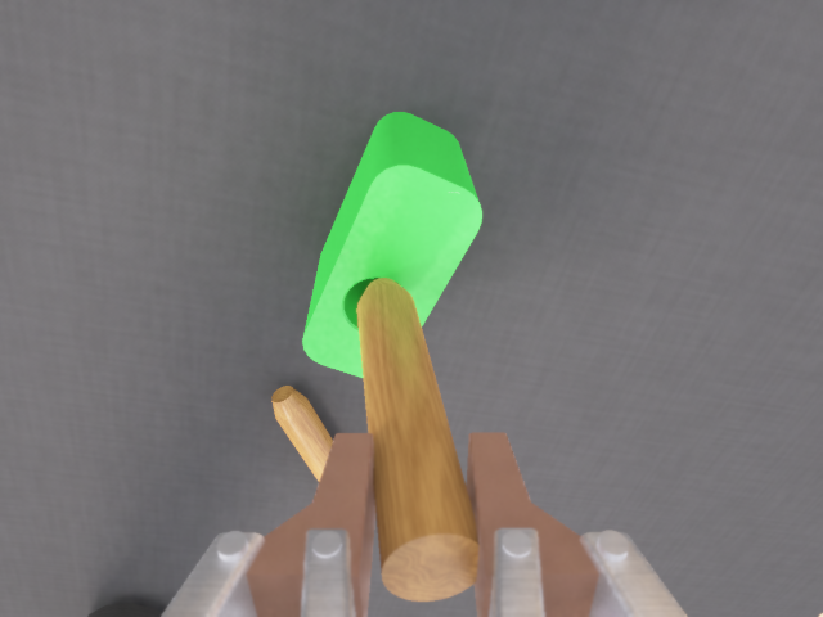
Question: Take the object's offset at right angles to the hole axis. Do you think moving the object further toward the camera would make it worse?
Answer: Yes
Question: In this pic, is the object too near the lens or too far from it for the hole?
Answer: Too near
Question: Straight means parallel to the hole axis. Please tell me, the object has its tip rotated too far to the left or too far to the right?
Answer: Too far to the left.
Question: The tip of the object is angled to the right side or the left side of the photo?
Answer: It is angled to the left side.
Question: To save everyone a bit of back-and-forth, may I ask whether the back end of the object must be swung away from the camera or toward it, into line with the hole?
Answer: Away
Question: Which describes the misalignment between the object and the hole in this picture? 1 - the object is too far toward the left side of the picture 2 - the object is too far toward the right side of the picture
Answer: 2
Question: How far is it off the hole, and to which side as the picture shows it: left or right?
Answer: 2.0 mm to the right
